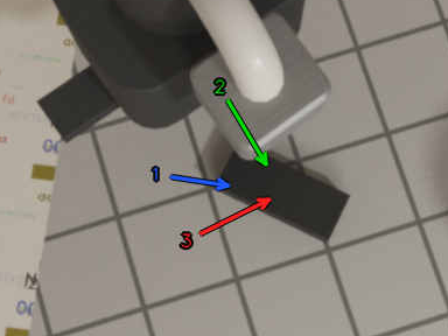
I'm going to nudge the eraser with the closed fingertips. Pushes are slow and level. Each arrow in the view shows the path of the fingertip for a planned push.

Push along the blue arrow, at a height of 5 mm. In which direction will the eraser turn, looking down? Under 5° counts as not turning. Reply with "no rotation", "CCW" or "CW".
no rotation
